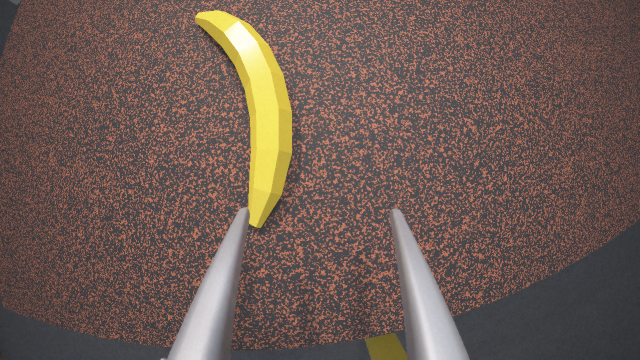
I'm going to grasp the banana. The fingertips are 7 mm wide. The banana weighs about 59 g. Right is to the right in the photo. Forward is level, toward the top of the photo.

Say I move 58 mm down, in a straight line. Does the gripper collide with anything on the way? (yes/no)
yes

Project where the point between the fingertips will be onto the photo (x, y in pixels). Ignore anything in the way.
(319, 206)

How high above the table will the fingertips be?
-5 mm

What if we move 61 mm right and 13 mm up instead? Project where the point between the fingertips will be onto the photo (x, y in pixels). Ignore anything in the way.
(462, 211)

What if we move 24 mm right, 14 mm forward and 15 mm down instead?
(368, 182)
